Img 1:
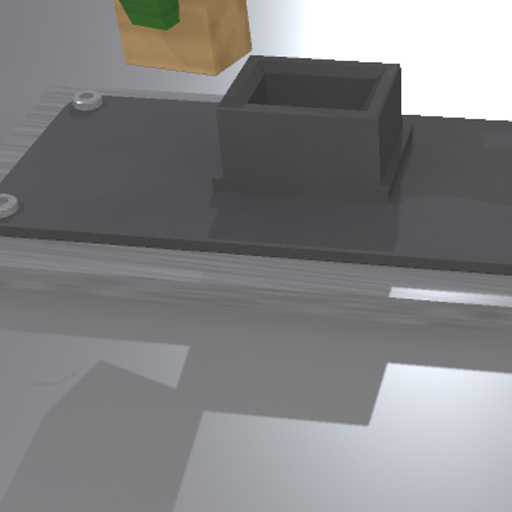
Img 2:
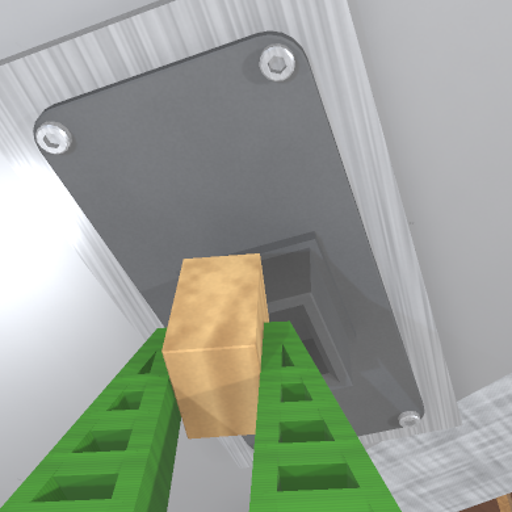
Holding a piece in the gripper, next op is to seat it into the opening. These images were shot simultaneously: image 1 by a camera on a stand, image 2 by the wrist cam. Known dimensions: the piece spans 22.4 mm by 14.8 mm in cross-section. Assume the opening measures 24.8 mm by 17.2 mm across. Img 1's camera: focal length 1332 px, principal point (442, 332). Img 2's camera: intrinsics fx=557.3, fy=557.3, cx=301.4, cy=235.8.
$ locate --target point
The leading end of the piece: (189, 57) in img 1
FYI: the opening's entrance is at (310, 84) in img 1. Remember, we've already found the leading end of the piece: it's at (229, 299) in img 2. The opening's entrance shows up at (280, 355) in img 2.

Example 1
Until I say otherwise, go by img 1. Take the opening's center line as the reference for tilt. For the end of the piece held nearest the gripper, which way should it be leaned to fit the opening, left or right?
right
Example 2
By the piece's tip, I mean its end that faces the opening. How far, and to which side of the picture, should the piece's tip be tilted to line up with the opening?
2° to the left
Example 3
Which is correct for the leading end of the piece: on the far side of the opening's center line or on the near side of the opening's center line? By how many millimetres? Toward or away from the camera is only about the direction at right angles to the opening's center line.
far side, 6 mm
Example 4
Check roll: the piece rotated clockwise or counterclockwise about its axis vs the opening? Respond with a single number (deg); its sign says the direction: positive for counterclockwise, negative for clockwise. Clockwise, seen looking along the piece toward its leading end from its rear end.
-15
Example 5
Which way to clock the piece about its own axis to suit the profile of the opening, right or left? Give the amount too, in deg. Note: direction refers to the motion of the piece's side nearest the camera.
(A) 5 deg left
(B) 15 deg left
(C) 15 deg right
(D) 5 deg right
C
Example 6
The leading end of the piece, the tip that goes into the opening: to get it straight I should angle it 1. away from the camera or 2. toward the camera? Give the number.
1
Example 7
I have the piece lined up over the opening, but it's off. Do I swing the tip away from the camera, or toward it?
Away from the camera.
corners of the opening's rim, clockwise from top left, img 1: (264, 64), (375, 70), (359, 106), (243, 98)
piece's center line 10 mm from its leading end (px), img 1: (182, 12)
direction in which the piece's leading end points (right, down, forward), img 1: [0.04, 0.83, 0.55]
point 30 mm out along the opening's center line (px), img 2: (277, 475)
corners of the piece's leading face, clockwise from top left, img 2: (183, 258), (259, 252), (271, 335), (203, 340)
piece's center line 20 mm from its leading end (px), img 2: (221, 374)
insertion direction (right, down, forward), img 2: [-0.01, -0.61, 0.79]
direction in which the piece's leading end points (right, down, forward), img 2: [-0.03, -0.57, 0.82]
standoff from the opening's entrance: 5 mm
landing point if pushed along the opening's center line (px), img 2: (232, 281)
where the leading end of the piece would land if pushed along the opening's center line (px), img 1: (192, 80)
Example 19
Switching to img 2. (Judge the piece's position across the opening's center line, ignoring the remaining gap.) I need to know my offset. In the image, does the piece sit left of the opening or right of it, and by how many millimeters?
Left of it, 12 mm
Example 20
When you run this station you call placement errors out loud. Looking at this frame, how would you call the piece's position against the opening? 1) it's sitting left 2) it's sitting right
1
